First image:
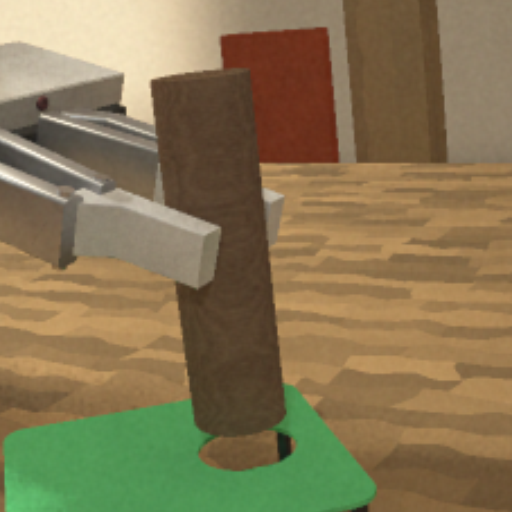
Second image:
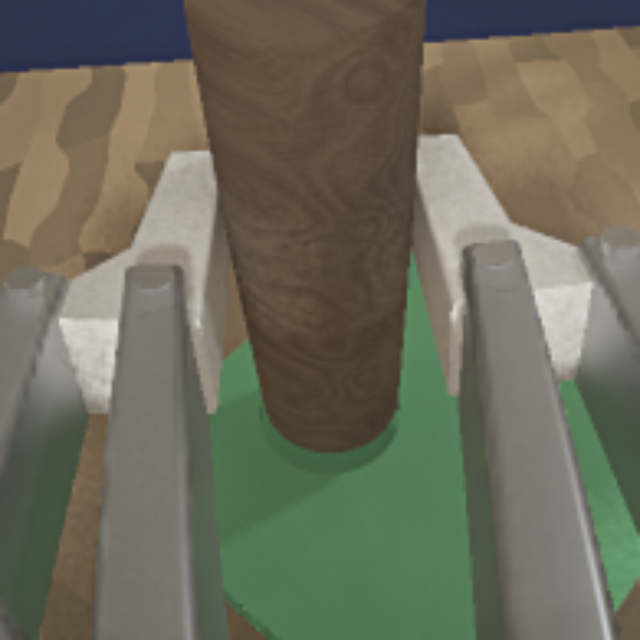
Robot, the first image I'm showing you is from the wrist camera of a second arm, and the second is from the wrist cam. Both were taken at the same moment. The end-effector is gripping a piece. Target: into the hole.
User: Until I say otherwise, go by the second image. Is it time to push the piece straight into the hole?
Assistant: Yes. It's lined up and straight, so slide it straight in.
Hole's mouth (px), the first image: (247, 447)
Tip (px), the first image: (240, 416)
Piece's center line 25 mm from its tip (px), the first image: (230, 336)
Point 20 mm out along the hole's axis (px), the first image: (239, 385)
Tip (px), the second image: (330, 392)
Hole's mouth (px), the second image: (329, 411)
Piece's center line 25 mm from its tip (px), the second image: (326, 329)
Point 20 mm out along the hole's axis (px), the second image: (326, 367)
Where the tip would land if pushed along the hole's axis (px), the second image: (332, 414)
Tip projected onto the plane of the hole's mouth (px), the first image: (244, 447)
